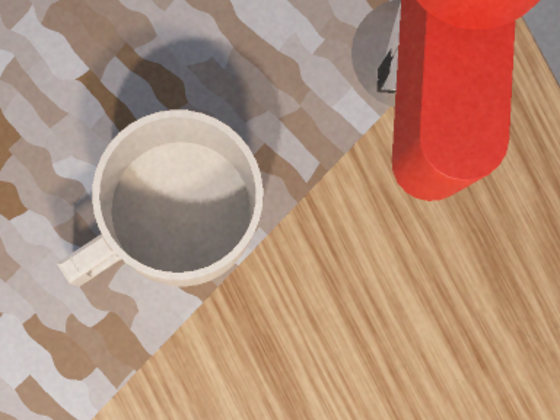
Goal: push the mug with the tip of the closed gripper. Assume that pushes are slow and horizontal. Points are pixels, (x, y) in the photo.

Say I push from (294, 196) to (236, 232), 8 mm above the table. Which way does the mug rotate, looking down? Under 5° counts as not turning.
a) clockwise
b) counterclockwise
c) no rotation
a
